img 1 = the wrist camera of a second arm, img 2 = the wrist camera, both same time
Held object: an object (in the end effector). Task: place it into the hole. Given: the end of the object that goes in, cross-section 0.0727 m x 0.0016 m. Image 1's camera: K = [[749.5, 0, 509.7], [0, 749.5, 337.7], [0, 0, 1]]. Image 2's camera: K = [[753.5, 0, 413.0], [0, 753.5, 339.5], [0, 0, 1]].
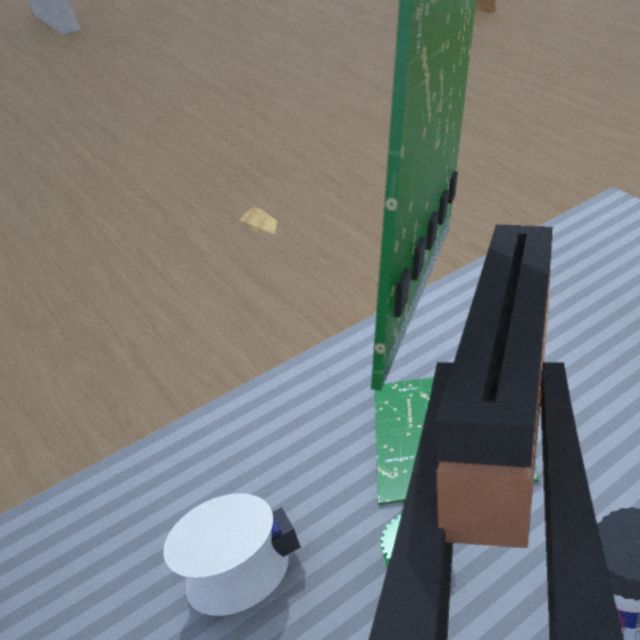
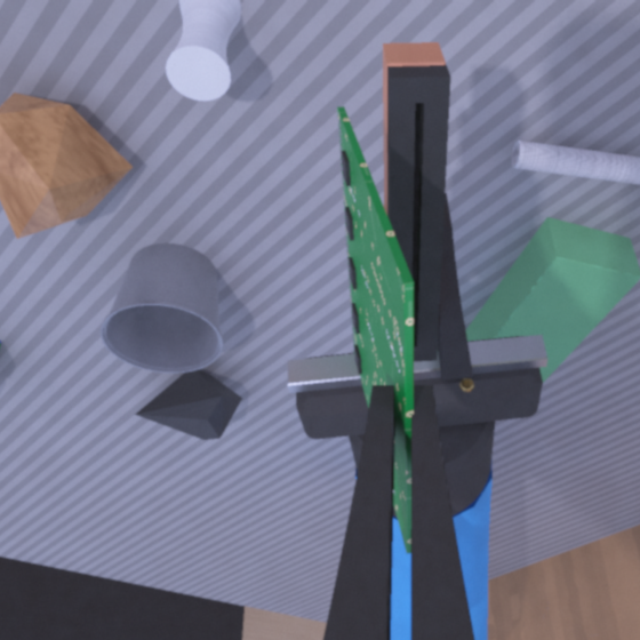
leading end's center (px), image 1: (418, 291)
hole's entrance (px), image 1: (509, 298)
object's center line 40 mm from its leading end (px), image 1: (441, 73)
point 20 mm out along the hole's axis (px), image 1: (511, 195)
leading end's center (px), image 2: (349, 243)
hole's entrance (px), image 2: (416, 239)
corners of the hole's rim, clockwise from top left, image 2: (415, 107), (424, 107), (417, 343), (410, 344)
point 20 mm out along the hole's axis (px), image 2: (425, 285)
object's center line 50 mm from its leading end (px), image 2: (388, 373)
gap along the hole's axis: 0.4 mm
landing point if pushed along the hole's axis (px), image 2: (349, 242)
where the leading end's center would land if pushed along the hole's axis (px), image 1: (418, 293)
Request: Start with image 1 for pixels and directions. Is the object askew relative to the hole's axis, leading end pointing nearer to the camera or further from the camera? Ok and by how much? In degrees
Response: further, 1°
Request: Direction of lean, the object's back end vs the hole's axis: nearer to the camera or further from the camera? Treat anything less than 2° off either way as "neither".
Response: neither
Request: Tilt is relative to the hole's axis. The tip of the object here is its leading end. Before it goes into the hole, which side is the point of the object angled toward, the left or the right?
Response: It's angled toward the left.
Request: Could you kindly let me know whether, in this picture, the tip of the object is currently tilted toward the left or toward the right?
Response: The tip is tilted toward the left.
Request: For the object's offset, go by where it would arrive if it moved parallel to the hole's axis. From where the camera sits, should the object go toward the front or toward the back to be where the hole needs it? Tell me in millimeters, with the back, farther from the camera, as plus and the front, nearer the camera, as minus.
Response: -2.4 mm
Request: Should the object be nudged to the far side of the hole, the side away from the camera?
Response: No
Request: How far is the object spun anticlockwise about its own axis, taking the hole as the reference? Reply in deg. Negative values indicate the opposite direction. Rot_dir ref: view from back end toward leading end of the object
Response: 1
